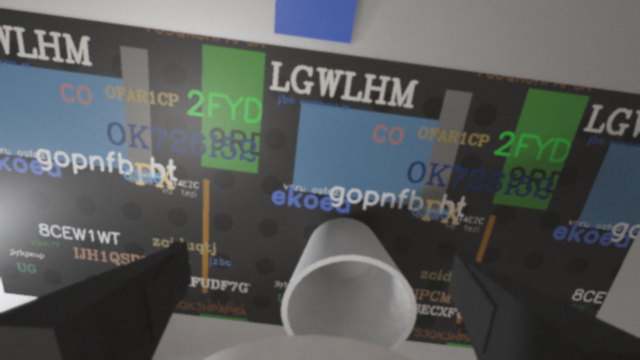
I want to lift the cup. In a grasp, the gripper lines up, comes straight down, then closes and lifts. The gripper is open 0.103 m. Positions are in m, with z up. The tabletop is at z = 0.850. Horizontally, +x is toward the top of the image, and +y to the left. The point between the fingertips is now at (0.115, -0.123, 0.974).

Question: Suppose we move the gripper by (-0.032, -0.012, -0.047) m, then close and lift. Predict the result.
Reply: The fingers miss it, and close on air.

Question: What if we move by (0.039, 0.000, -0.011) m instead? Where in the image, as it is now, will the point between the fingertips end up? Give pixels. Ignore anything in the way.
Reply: (320, 163)

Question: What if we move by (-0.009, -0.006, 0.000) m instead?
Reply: (334, 286)

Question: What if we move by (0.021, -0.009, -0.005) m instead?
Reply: (344, 214)

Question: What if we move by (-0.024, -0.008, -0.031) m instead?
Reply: (337, 272)
